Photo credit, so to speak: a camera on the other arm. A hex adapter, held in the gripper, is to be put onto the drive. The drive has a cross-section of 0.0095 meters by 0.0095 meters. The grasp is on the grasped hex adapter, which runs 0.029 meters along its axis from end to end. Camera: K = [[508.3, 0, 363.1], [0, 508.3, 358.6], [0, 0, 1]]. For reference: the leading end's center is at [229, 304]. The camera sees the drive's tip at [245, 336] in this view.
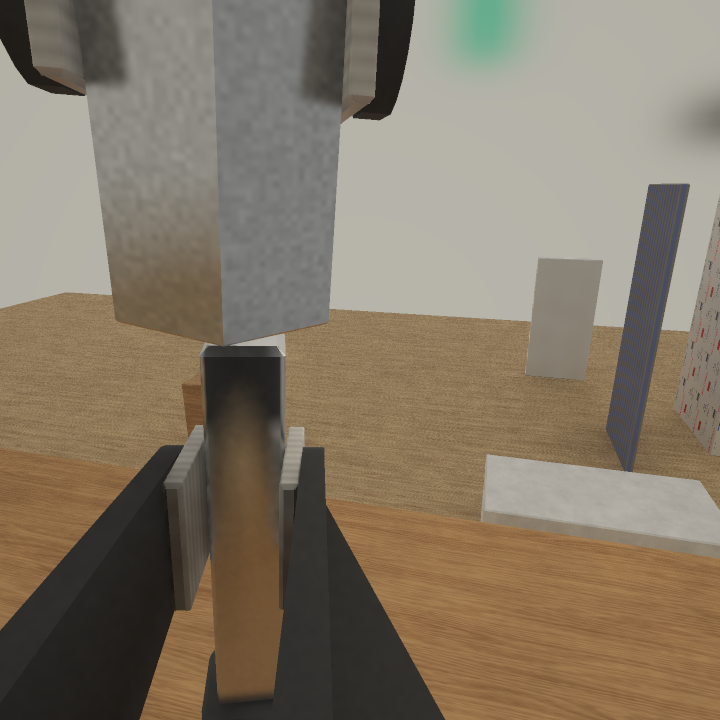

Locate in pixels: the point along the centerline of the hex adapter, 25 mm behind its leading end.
[221, 36]
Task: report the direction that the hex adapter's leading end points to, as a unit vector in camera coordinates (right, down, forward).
[-0.09, 0.90, 0.42]
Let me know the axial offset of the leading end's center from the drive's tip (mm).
4.8 mm
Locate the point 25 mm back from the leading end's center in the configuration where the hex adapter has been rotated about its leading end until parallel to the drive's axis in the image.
[220, 41]
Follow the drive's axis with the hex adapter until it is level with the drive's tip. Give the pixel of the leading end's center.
[230, 345]
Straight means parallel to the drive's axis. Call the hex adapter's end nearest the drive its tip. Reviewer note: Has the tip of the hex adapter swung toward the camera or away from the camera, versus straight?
The tip has swung 6° away from the camera.
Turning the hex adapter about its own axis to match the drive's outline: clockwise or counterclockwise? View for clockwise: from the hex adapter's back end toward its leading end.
clockwise
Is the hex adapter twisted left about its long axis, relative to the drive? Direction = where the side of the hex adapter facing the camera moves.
no
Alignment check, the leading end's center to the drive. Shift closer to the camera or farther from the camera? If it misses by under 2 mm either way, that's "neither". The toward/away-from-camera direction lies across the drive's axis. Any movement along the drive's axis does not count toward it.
farther
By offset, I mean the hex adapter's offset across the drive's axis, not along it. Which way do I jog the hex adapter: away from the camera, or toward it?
away
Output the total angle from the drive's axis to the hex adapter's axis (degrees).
6°
